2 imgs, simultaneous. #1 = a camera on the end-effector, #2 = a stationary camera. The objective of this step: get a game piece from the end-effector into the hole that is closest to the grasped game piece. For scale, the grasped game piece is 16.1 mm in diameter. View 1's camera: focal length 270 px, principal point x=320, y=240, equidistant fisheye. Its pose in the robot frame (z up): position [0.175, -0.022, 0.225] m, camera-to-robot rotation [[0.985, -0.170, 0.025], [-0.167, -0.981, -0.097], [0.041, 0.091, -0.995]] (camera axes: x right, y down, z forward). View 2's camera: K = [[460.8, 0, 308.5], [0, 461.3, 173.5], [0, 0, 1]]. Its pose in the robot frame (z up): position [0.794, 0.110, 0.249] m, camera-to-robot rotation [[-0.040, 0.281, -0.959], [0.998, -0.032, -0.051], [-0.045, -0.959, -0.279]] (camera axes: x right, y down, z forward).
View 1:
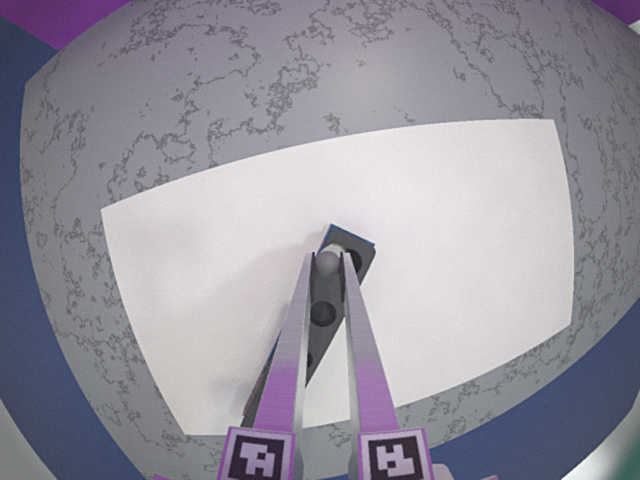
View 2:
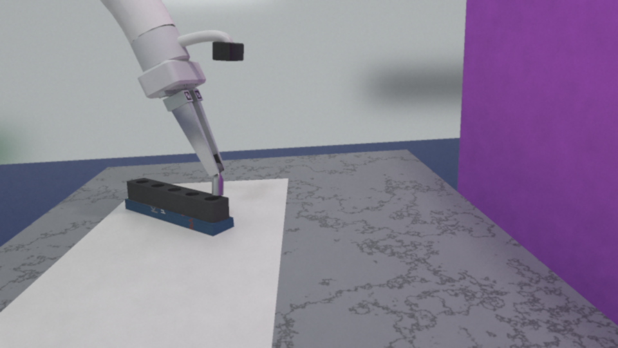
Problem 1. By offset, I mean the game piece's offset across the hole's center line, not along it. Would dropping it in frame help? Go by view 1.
Yes
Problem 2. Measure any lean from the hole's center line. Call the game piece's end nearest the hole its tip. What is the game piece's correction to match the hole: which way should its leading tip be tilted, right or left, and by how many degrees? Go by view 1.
Left, 9 degrees
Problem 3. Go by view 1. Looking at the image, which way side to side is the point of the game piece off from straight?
Right
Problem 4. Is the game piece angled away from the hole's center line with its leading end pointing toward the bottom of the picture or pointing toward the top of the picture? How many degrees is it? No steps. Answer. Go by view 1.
up, 1°
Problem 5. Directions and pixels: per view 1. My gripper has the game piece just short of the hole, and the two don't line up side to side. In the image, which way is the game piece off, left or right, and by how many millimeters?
Left, 8 mm
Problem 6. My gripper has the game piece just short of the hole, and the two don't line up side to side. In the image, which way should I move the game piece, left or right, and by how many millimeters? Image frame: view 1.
Right, 8 mm
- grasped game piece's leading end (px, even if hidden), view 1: x=335, y=255
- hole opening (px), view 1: x=347, y=262
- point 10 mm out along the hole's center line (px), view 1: x=349, y=265
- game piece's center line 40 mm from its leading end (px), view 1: x=326, y=264
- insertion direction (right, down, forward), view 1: [0.03, -0.06, 1.00]
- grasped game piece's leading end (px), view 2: x=217, y=195
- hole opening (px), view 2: x=211, y=198
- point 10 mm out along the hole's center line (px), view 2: x=211, y=191
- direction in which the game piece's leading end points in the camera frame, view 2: [-0.02, 1.00, 0.07]
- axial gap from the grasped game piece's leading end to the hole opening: 3 mm
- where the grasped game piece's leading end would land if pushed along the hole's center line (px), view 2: x=217, y=197
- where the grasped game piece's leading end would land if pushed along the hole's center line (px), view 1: x=335, y=254
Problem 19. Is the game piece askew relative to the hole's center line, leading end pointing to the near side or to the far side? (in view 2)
near side
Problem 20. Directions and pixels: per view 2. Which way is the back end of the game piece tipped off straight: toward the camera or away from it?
The back end is tipped away from the camera.
